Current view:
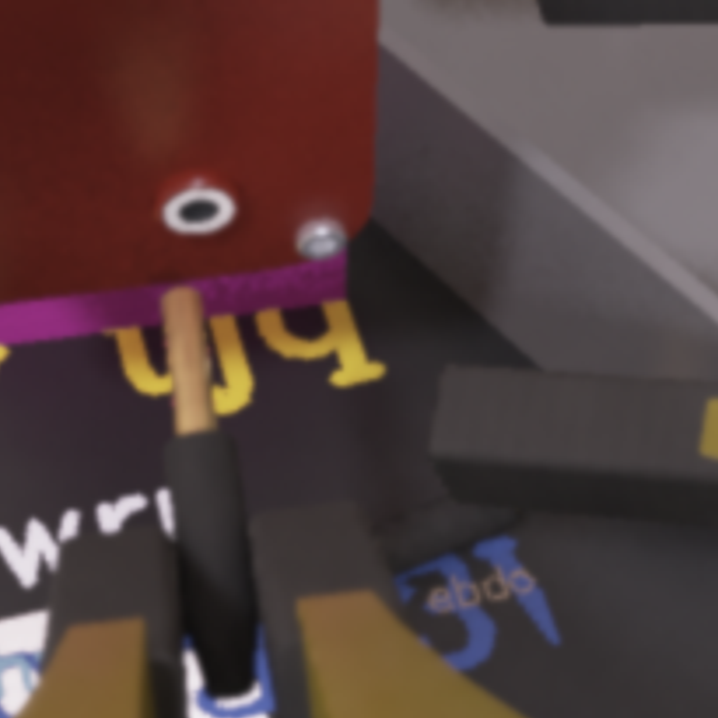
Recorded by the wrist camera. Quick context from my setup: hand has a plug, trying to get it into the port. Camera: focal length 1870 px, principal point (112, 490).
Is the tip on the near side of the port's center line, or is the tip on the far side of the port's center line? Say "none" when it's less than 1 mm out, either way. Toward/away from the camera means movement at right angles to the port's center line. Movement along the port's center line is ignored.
far side
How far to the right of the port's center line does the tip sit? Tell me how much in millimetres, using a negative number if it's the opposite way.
-3
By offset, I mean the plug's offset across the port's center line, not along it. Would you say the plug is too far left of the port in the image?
Yes
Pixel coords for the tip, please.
(180, 294)
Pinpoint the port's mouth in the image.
(198, 211)
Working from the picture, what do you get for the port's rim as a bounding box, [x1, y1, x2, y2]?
[176, 197, 220, 224]
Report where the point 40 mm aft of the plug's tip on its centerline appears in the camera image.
(225, 656)
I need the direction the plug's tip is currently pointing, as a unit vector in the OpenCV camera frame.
[-0.09, -0.87, 0.48]
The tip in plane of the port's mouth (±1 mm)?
no
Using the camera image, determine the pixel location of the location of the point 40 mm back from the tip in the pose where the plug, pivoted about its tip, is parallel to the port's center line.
(225, 656)
